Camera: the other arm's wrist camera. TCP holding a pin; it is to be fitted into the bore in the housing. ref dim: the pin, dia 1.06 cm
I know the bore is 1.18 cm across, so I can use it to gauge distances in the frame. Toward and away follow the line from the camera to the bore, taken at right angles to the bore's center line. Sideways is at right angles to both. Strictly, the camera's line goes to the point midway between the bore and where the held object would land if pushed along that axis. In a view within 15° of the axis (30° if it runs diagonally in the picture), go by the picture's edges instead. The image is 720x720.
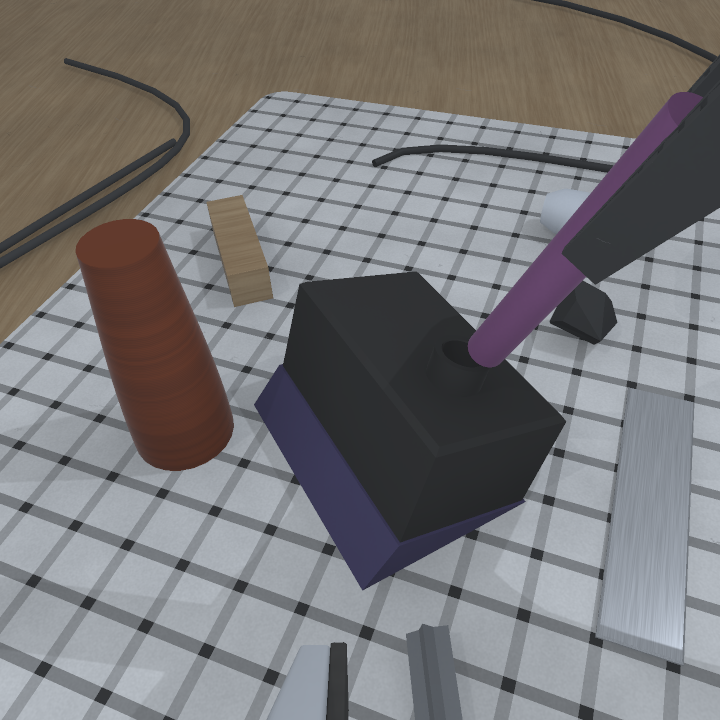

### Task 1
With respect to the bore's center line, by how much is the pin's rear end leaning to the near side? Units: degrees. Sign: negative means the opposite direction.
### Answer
24
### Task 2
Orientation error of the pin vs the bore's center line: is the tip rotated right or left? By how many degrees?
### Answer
11° left
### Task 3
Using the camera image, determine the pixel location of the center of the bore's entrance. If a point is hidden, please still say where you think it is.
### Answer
(463, 352)
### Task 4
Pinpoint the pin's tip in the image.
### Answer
(486, 349)
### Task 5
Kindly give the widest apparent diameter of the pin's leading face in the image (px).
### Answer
39
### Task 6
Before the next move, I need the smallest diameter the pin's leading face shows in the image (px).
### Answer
32
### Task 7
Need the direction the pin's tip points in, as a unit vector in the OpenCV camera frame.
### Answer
[-0.23, 0.42, 0.88]
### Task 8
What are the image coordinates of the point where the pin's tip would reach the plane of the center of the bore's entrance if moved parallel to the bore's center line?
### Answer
(483, 356)
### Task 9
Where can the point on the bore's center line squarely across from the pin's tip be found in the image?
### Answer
(466, 345)
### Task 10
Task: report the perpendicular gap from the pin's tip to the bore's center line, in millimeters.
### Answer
5.5
